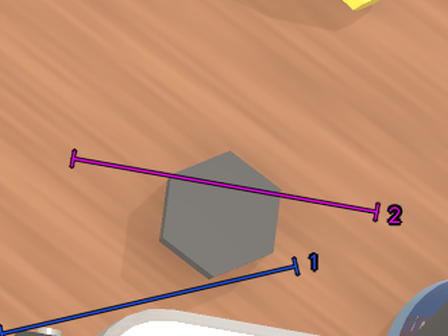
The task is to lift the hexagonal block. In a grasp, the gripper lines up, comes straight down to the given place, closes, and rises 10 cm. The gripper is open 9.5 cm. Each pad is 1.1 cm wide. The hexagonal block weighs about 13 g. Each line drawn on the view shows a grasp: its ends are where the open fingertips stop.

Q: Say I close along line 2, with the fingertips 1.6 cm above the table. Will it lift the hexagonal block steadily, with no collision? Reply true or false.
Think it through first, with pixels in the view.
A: Open fingertips: [73, 158] and [376, 211]
Way in: clear.
Between the pads: nothing. They close 0.2 cm short of it.
Answer: false
